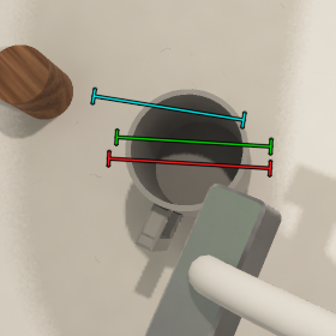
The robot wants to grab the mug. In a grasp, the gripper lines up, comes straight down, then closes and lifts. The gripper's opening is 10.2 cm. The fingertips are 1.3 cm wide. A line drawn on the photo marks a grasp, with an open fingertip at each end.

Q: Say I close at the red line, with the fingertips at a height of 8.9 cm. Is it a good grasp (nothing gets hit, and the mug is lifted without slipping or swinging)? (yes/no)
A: yes
